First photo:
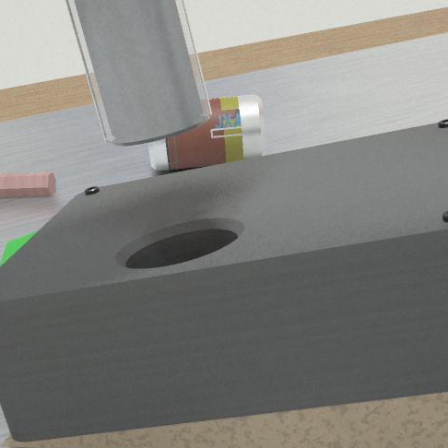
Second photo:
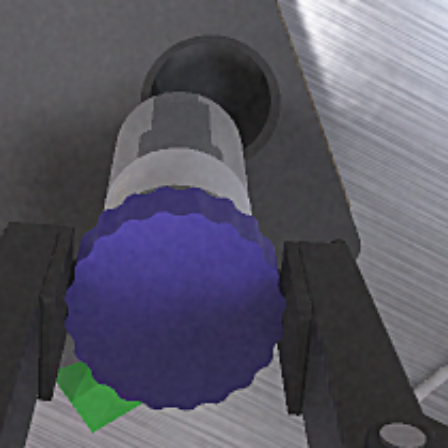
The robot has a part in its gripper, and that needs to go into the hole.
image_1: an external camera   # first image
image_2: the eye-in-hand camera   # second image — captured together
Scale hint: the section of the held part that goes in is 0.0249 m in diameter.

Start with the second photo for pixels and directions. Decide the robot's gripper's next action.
Shift the part 6.7 mm right and 2.4 mm to the near side. Then slide it straight in.
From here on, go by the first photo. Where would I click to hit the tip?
(159, 130)
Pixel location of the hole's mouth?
(179, 242)
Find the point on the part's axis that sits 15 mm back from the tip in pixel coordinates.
(142, 64)
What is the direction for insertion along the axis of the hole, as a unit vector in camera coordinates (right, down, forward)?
[0.24, 0.91, 0.33]
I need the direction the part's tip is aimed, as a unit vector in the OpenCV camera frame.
[0.24, 0.91, 0.33]
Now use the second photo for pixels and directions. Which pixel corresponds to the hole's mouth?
(210, 104)
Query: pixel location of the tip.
(179, 151)
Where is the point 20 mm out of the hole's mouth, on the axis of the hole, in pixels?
(212, 132)
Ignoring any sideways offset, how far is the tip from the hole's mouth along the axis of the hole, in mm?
24.6 mm
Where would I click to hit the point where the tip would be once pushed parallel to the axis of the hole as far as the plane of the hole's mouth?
(179, 115)
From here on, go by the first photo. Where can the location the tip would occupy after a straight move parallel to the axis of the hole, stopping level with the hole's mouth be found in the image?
(186, 231)
